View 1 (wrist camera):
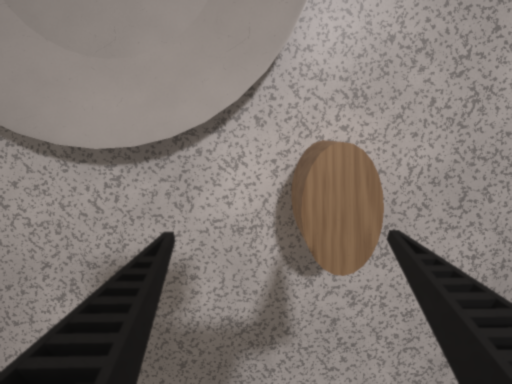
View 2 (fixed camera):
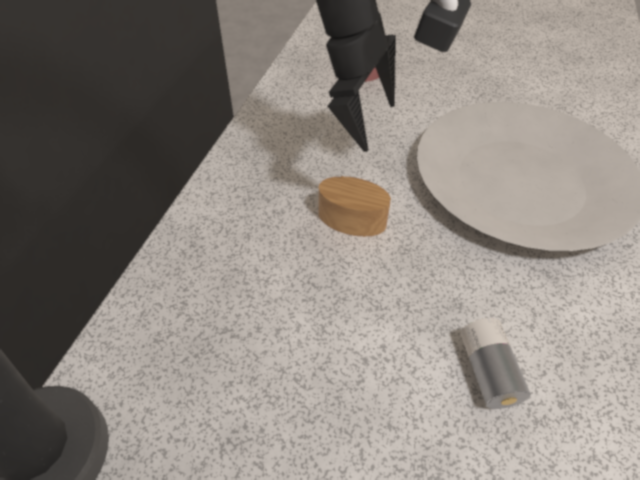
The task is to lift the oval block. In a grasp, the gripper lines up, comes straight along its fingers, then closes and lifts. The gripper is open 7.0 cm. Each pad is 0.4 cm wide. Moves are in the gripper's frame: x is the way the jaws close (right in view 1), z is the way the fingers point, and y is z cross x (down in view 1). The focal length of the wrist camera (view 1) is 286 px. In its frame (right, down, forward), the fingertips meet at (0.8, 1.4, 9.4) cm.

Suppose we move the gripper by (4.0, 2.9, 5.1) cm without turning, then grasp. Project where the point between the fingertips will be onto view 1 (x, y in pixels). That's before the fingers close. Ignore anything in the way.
(344, 213)

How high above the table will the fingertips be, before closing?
3.3 cm

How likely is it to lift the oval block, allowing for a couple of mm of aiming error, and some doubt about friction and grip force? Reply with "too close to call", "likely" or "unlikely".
likely
